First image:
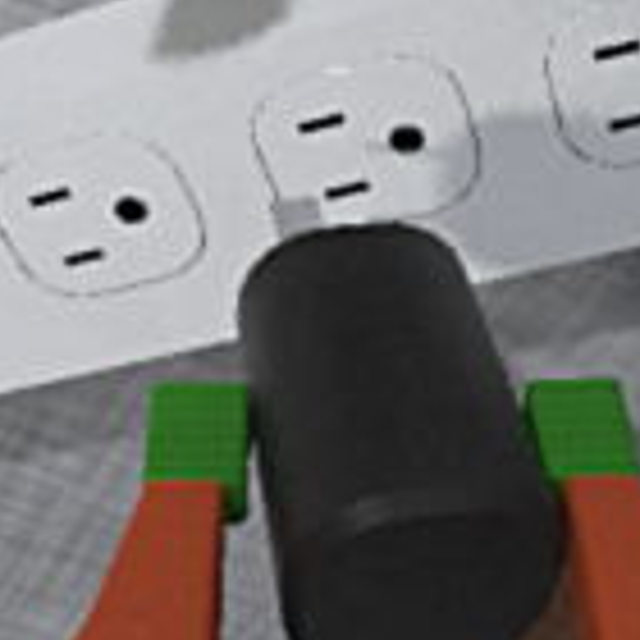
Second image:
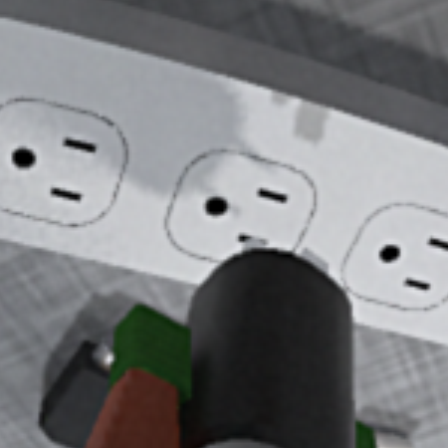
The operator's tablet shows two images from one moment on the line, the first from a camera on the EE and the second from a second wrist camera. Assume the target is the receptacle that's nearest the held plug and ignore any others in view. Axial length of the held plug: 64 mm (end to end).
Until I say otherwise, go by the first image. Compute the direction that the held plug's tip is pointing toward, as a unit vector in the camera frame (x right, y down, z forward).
[-0.15, -0.61, 0.77]
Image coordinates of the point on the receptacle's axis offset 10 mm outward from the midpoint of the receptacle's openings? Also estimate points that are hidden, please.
[369, 190]
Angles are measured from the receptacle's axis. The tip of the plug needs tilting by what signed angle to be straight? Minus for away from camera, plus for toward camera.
+4°
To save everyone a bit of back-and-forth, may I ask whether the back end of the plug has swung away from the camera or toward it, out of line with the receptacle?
Toward
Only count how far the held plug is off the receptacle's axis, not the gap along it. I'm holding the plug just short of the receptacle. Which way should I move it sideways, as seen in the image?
Right.
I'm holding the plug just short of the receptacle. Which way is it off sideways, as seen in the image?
Left.
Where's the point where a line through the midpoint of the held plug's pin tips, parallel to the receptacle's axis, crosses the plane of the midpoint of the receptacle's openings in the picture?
[330, 163]
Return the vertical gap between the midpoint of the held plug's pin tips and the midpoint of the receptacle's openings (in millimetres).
17.2
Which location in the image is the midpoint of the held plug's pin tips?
[330, 237]
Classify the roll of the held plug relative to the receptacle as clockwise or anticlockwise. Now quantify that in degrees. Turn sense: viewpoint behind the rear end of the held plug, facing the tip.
18 deg clockwise
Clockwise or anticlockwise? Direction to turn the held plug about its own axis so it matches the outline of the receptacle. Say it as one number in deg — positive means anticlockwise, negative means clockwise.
+18
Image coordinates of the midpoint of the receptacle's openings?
[368, 149]
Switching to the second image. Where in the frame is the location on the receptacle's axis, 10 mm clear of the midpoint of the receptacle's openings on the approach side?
[244, 238]
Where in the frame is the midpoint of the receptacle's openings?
[241, 213]
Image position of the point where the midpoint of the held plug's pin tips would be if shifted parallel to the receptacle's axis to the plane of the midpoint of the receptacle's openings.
[267, 216]
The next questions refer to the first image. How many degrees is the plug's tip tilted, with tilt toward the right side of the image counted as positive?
-9°
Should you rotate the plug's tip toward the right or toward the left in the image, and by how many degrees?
Toward the right, 9°
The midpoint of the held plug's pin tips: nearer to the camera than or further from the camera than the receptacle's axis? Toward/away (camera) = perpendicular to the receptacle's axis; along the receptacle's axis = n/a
Further
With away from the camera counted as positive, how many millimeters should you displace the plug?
-2.5 mm
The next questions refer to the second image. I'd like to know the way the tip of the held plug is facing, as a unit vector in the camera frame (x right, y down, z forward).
[0.12, -0.63, 0.77]
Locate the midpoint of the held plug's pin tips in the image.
[276, 261]
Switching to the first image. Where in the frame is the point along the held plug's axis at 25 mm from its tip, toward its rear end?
[361, 352]
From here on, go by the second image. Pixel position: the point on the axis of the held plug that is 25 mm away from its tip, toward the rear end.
[268, 338]
